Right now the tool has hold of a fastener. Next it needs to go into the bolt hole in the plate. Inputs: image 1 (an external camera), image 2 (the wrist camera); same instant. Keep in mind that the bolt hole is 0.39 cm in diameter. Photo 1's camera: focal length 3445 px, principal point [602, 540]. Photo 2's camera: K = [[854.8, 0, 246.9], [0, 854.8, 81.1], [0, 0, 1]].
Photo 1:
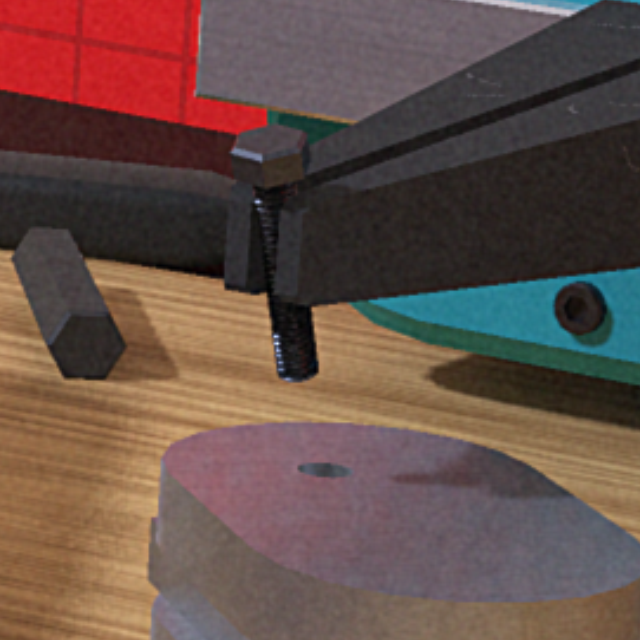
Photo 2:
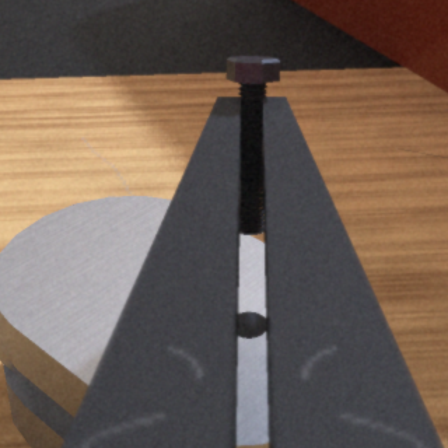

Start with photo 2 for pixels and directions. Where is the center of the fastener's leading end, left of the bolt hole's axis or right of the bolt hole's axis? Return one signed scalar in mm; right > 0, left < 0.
0.1

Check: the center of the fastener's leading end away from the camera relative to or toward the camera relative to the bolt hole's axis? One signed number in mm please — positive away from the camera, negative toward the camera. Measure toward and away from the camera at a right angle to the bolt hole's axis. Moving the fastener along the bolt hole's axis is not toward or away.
4.8

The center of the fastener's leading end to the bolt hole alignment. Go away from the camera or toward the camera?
toward

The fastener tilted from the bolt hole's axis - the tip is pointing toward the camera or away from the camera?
toward
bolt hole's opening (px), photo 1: [325, 470]
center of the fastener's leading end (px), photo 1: [298, 372]
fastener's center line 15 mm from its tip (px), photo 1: [273, 174]
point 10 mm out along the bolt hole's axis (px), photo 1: [335, 330]
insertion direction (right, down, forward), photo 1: [-0.09, 0.96, 0.27]
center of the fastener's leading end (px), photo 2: [249, 231]
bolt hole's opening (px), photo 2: [248, 324]
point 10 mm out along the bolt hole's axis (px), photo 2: [248, 241]
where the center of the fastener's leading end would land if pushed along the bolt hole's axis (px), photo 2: [250, 293]
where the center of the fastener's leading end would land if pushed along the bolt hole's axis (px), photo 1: [290, 483]

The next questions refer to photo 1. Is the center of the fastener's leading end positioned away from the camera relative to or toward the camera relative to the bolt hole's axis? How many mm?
toward, 4.2 mm

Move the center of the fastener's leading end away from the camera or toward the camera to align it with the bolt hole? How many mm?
away, 4.2 mm

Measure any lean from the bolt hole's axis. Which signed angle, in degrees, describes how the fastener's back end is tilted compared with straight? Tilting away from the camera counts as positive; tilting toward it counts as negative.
-16°

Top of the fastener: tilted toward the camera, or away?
Toward
